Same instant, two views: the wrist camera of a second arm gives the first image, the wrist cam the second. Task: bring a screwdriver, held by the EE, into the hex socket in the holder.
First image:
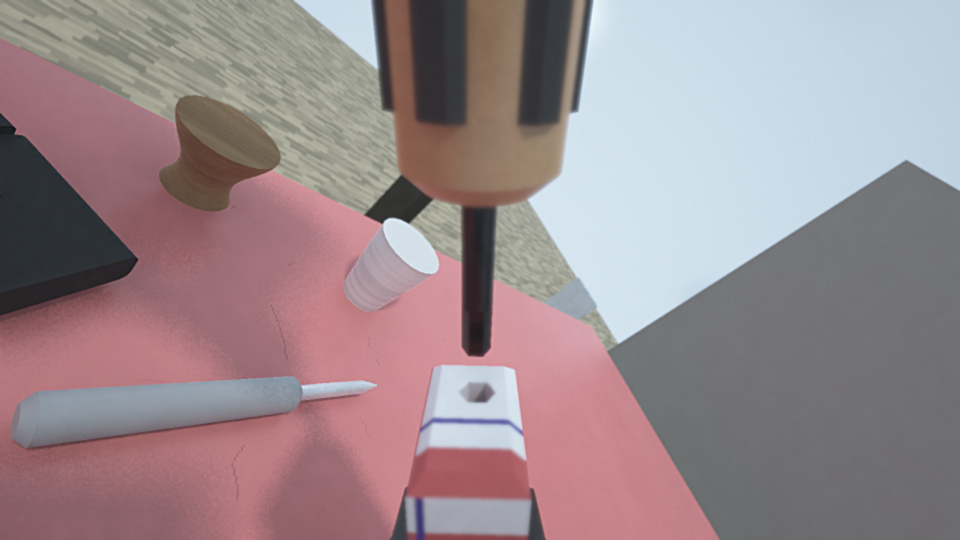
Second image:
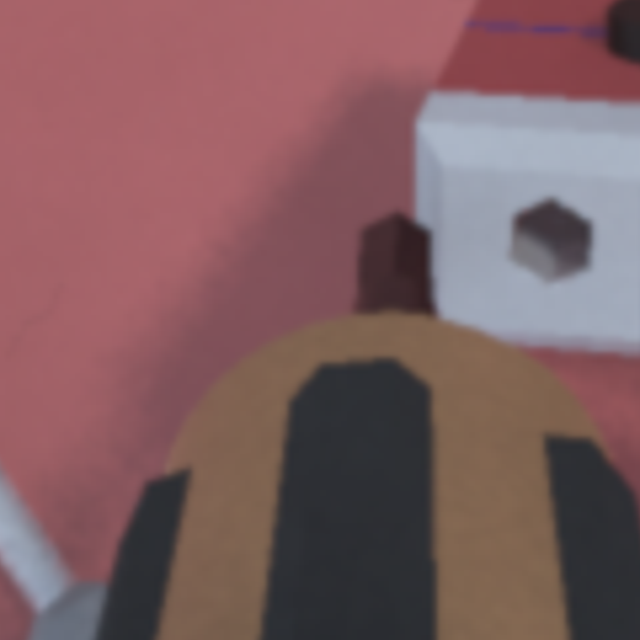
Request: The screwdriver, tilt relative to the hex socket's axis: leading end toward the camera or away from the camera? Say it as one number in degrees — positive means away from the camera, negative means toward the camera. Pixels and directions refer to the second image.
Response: 3
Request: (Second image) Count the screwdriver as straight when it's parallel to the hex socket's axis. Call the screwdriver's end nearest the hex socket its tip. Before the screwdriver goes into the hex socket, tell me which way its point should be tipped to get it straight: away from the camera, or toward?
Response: Toward
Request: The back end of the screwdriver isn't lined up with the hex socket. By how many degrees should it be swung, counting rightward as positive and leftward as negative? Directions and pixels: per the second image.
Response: -9°
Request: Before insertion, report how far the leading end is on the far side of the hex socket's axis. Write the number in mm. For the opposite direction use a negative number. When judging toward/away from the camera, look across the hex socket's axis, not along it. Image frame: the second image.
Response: 3.3
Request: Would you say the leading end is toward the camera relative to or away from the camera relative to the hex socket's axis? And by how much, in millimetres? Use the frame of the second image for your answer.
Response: Away, 3.3 mm
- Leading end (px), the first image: [476, 349]
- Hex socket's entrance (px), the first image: [477, 391]
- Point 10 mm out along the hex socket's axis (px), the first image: [478, 335]
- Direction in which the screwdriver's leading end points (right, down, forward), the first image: [-0.02, 0.86, 0.51]
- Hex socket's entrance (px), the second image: [550, 242]
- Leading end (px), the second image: [395, 247]
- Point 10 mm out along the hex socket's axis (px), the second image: [531, 310]
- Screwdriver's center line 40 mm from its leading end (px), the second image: [388, 612]
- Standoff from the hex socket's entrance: 1.7 mm
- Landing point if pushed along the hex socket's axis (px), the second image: [400, 236]
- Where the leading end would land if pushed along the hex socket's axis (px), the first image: [475, 357]
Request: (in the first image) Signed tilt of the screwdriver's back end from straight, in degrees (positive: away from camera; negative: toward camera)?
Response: -10°
